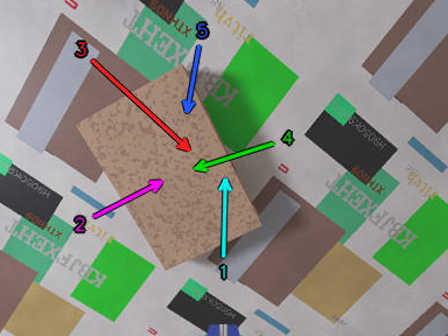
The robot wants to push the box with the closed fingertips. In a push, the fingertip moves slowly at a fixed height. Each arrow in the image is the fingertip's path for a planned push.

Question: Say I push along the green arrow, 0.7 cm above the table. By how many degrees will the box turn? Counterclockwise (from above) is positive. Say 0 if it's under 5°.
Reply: 0
